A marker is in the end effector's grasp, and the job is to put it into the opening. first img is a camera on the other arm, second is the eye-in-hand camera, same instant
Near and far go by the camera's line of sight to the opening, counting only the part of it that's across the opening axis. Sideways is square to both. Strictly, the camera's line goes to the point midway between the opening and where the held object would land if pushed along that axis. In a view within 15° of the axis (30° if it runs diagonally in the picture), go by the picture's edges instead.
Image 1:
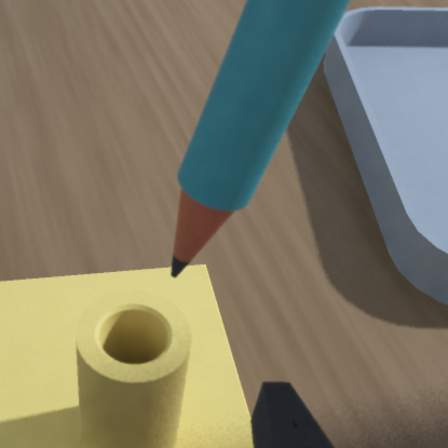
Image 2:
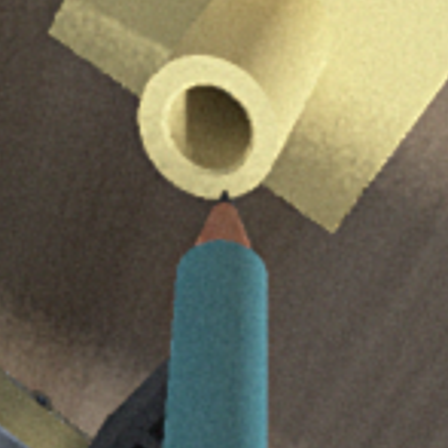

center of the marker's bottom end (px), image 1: (173, 275)
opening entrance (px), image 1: (133, 333)
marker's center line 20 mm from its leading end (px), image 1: (213, 187)
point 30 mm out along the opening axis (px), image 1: (139, 218)
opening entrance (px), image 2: (207, 130)
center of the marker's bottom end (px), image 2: (224, 194)
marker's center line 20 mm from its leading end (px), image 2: (221, 277)
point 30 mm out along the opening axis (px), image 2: (147, 223)
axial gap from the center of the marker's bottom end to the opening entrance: 14.4 mm
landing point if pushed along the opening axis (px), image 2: (249, 151)
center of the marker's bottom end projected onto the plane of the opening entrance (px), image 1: (168, 325)
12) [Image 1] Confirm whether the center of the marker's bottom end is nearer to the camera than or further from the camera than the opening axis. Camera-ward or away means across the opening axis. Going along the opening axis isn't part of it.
further
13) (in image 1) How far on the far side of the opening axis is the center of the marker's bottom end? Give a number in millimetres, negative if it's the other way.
+2.6
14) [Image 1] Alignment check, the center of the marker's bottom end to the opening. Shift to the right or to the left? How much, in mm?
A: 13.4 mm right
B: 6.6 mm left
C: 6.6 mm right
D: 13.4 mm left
B
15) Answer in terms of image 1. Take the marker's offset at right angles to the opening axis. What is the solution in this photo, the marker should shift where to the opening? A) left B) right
A
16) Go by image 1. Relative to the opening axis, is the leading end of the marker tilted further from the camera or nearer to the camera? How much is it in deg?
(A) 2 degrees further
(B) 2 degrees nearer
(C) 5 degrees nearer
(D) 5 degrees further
C
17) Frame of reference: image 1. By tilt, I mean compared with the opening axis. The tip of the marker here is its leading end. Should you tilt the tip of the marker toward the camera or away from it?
away
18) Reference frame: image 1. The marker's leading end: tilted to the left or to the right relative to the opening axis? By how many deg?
14 degrees left
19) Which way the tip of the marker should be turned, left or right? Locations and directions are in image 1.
It should be turned to the right.
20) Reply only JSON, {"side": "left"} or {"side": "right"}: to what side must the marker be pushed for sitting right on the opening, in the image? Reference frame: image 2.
{"side": "left"}
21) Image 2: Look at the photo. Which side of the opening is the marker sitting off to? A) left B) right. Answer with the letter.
B
